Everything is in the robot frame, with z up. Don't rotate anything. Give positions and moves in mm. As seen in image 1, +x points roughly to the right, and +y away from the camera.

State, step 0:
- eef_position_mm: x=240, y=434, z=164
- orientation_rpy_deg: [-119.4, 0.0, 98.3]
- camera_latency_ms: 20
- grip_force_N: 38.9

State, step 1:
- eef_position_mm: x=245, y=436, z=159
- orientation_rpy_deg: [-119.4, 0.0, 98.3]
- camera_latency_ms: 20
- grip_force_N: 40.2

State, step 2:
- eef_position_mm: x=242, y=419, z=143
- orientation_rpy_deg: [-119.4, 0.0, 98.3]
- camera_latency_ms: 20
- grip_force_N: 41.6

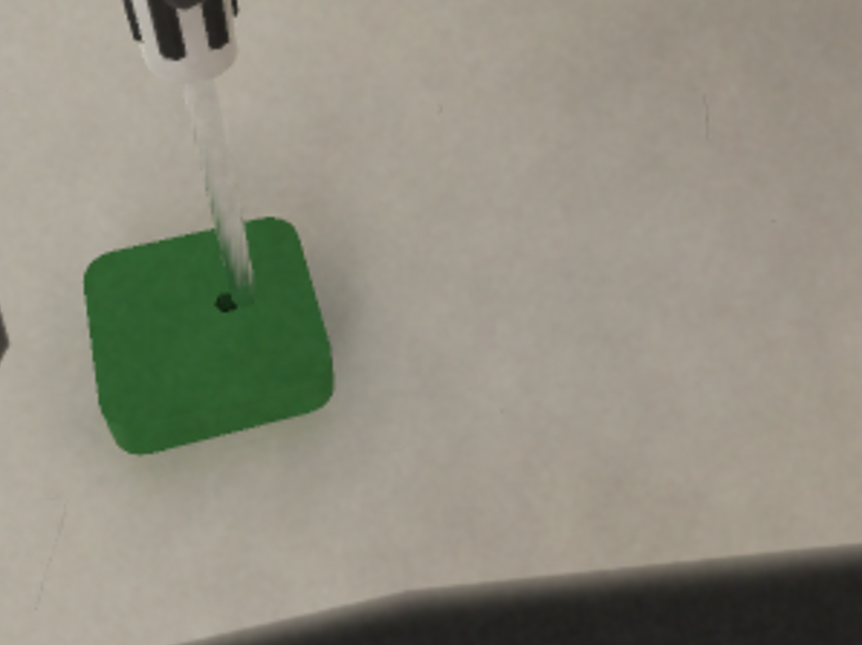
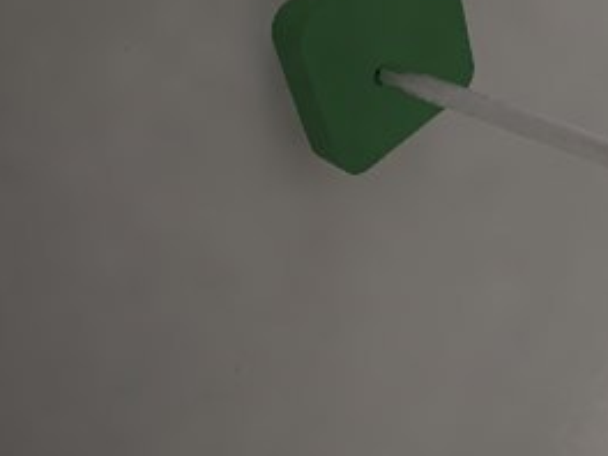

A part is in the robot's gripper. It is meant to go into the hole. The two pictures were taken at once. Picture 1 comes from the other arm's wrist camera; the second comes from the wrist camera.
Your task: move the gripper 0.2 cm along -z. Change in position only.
x=0, y=0, z=-2
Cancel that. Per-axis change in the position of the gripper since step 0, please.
x=2, y=-15, z=-21
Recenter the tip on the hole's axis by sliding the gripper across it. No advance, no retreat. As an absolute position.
x=237, y=425, z=143
